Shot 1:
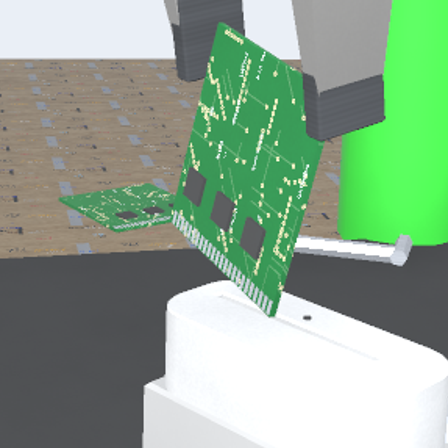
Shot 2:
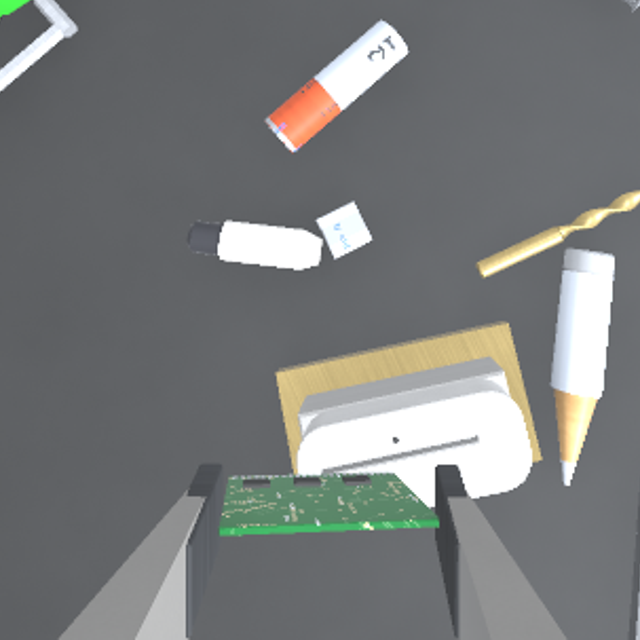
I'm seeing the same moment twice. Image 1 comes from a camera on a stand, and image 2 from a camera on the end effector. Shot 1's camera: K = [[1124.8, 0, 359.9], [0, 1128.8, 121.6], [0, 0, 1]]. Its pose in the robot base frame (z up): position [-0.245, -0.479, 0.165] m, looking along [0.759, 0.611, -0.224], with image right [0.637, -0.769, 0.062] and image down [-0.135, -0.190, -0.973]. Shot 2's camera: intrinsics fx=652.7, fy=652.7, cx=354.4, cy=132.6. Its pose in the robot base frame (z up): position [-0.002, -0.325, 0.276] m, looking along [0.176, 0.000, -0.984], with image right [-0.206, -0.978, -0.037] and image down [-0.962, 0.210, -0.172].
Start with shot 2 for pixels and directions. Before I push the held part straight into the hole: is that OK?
Not yet. Tilt the held part's back end 9° to the left and 8° further from the camera, pivoting on its leading end. Roll it 12° anticlockwise, as seen from its back end. Shift the held part 25.4 mm to the right and 7.3 mm nearer to the camera. Then guide it straight in.
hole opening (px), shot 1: (294, 323)
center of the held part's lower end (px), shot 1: (218, 266)
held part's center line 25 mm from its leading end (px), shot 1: (243, 172)
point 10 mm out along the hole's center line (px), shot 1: (296, 282)
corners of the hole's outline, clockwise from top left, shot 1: (216, 294), (222, 292), (381, 356), (374, 359)
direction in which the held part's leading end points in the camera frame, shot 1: [-0.27, 0.92, 0.28]
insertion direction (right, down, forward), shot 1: [-0.06, 0.97, 0.22]
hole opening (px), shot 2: (398, 455)
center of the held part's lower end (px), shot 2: (312, 476)
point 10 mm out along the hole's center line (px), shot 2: (399, 466)
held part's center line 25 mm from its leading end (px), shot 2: (319, 496)
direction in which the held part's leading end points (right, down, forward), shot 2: [-0.14, 0.29, 0.95]
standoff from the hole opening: 6.1 mm
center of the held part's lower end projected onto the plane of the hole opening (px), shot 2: (314, 469)
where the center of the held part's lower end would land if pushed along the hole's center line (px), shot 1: (218, 290)
